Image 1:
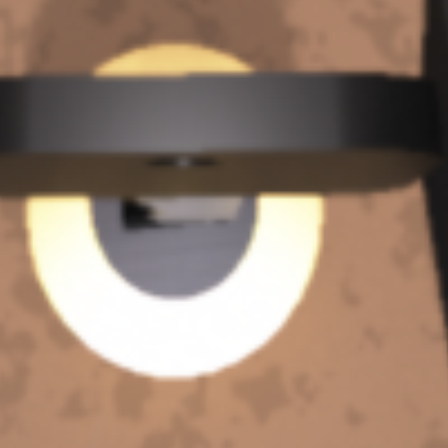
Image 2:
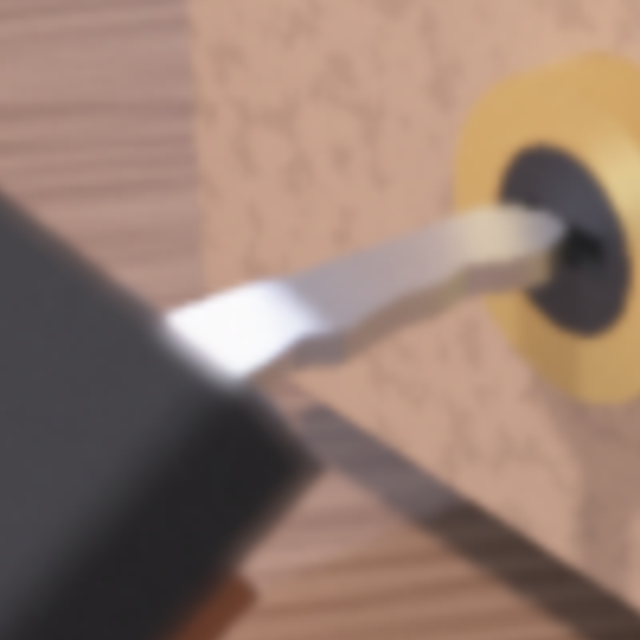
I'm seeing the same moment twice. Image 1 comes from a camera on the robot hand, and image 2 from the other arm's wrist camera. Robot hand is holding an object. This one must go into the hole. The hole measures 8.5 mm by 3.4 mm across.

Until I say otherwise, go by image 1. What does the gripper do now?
Turn the object 5° anticlockwise, as seen from its back end. Shift the object 0.0008 m to the left. Then push it straight in.

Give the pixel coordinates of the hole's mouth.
[174, 201]

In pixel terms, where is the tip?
[184, 203]

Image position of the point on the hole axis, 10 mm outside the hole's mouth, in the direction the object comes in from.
[173, 188]

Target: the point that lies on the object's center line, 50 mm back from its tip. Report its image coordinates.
[183, 127]

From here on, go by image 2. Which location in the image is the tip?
[553, 235]

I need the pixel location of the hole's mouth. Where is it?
[563, 240]

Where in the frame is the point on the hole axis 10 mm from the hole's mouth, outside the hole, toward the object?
[448, 285]

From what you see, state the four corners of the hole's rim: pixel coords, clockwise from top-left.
[521, 196], [606, 240], [605, 285], [521, 241]

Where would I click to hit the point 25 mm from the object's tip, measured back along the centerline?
[250, 346]

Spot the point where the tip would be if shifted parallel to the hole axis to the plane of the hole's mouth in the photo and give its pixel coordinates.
[555, 234]

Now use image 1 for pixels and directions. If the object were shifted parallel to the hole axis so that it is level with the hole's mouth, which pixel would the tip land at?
[184, 203]
